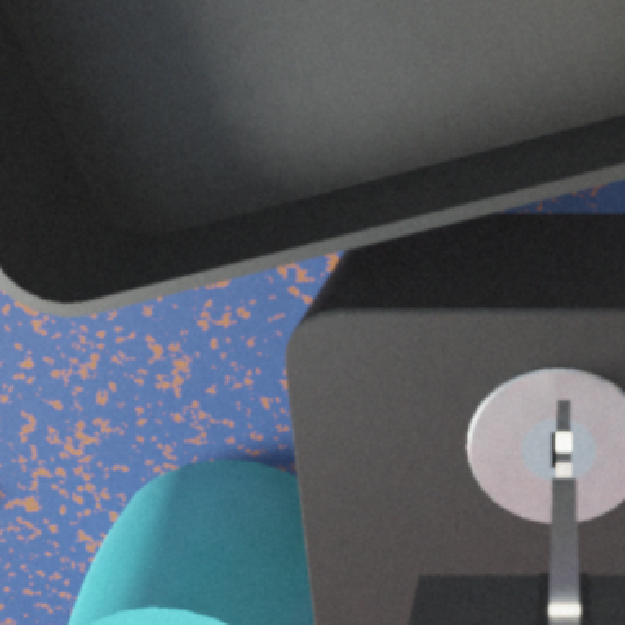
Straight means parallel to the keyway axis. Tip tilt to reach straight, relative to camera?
9° away from the camera.
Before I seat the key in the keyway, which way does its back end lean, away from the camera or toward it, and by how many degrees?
Away from the camera, by 9 degrees.
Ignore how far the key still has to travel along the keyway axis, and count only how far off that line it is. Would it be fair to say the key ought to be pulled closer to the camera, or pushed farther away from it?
pushed
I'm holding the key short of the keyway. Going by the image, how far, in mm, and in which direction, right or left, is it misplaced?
0.7 mm, right
